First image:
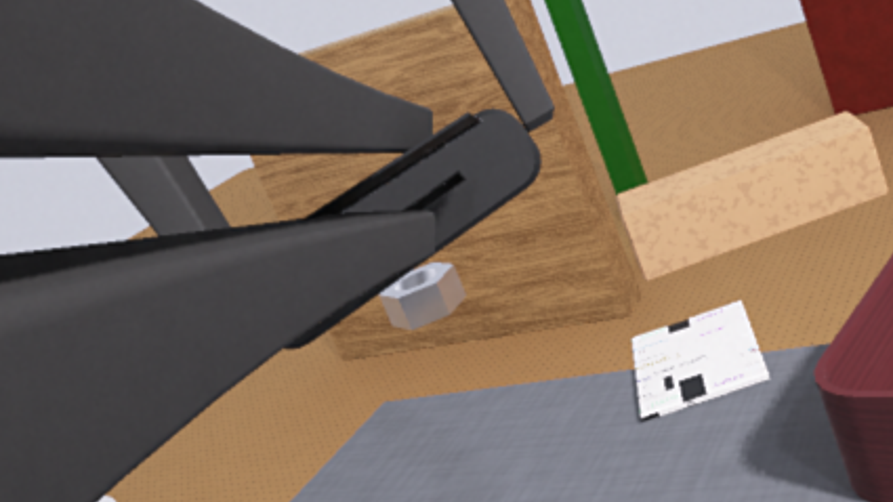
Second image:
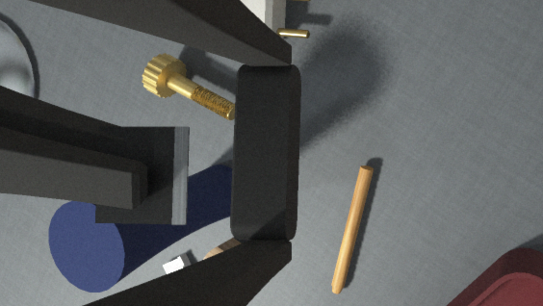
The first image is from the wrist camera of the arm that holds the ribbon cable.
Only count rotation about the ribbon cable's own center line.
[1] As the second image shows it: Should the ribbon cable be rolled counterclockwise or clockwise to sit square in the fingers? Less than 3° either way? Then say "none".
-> counterclockwise
